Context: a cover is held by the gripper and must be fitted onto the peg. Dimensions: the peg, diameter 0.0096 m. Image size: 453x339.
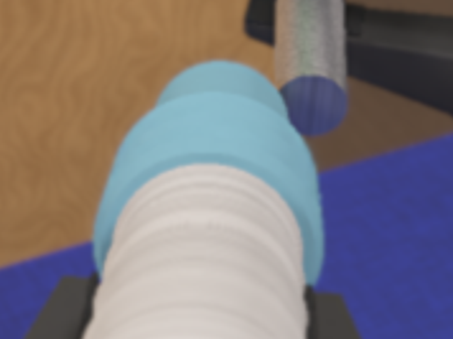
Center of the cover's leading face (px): [220, 127]
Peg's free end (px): [310, 105]
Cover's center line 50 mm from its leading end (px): [202, 295]
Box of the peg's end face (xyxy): [273, 74, 347, 136]
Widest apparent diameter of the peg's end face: 74 px
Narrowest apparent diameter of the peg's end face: 61 px
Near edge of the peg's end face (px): [312, 74]
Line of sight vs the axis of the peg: 34.4°
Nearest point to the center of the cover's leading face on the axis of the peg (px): [310, 117]
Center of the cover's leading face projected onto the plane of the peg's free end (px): [221, 115]
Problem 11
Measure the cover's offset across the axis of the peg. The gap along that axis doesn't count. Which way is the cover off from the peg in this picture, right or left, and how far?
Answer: Left, 11.5 mm
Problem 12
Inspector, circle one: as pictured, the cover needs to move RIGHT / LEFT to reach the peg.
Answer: Right
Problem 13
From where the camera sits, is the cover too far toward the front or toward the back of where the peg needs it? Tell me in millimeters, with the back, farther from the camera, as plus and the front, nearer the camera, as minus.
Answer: +1.9 mm
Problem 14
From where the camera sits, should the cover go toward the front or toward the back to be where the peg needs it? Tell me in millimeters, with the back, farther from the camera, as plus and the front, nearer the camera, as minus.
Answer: -1.9 mm
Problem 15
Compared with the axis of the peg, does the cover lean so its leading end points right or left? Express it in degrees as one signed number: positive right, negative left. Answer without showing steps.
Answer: -0.7
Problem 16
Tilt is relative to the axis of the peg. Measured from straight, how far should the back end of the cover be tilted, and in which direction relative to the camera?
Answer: 17.4°, away from the camera
